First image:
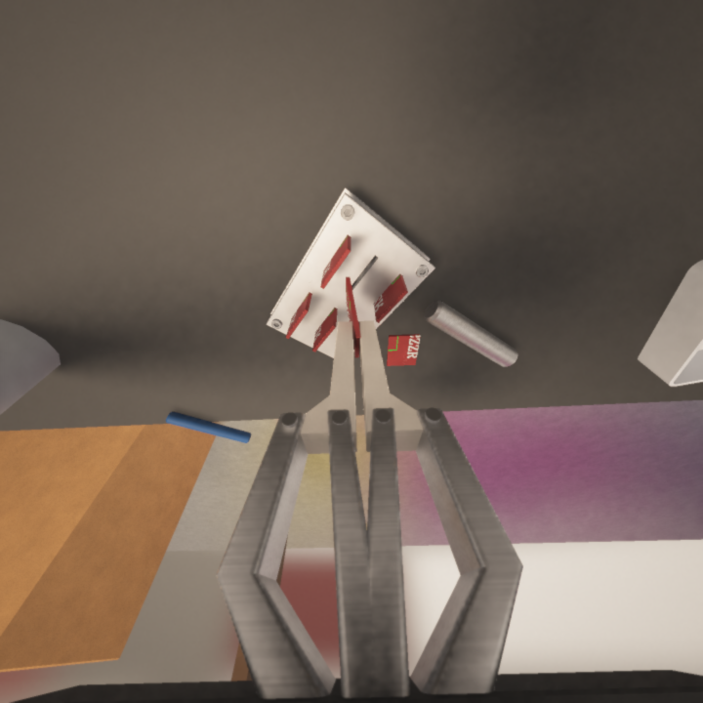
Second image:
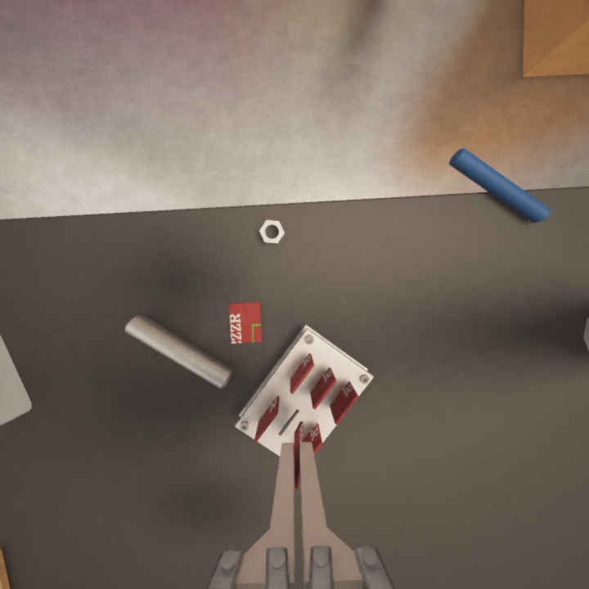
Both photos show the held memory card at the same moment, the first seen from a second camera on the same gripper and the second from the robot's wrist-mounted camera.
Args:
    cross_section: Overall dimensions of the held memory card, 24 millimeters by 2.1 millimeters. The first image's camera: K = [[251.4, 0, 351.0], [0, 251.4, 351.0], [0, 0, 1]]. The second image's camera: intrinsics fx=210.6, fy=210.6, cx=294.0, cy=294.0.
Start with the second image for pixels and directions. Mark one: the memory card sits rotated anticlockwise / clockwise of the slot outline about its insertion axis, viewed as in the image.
anticlockwise
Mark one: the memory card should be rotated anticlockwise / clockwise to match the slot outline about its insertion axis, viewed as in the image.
clockwise
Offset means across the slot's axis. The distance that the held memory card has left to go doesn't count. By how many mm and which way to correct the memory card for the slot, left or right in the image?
8.7 mm left
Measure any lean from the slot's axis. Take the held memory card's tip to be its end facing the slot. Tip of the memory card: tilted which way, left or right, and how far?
8° to the right
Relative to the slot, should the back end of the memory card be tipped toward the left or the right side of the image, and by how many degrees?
Toward the right side, 8 degrees
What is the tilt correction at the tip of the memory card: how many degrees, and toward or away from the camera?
26° toward the camera
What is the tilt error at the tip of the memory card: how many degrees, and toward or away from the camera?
26° away from the camera
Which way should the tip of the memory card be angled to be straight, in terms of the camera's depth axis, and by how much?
Toward the camera, 26°
